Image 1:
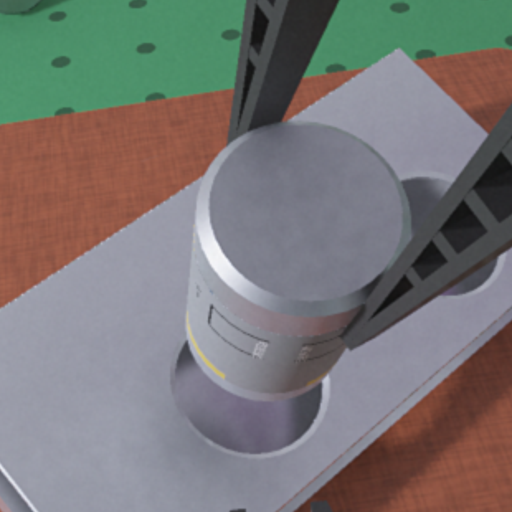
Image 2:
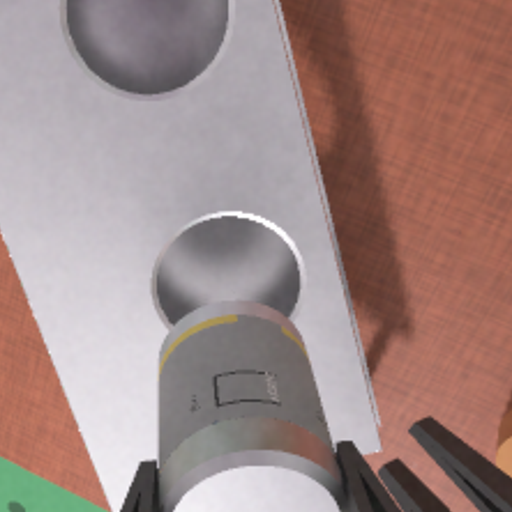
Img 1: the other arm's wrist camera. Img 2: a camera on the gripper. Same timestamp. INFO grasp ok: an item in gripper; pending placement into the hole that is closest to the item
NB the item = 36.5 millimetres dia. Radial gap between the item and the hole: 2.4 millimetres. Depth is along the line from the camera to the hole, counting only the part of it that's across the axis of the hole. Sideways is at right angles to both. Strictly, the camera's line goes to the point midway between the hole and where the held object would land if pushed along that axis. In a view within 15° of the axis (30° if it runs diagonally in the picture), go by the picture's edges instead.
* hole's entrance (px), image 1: (250, 379)
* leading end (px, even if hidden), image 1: (264, 326)
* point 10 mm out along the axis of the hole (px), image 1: (258, 365)
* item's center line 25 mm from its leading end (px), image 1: (279, 285)
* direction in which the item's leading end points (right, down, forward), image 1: [-0.04, 0.30, 0.95]
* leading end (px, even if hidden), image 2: (231, 359)
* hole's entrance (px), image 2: (228, 286)
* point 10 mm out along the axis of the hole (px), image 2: (230, 299)
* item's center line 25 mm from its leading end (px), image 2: (240, 422)
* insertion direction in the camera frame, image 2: [0.02, -0.39, 0.92]
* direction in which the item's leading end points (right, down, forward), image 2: [-0.01, -0.51, 0.86]
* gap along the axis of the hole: 37.2 mm
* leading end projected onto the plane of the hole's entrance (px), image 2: (225, 302)
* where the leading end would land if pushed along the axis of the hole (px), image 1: (233, 382)
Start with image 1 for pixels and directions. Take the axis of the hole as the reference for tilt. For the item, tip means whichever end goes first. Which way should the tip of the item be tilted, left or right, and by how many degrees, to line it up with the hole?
Left, 3 degrees
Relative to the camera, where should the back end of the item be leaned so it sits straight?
Away from the camera
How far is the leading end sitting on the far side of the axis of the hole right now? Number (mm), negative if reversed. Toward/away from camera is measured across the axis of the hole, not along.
-3.5
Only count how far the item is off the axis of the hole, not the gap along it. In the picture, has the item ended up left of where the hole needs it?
Yes
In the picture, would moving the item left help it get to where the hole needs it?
No
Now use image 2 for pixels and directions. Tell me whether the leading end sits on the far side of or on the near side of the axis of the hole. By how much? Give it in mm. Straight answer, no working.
4.8 mm to the far side
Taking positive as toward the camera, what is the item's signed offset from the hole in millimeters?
-4.8 mm
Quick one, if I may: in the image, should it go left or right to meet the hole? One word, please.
right
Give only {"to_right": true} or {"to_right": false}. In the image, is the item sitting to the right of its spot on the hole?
{"to_right": false}
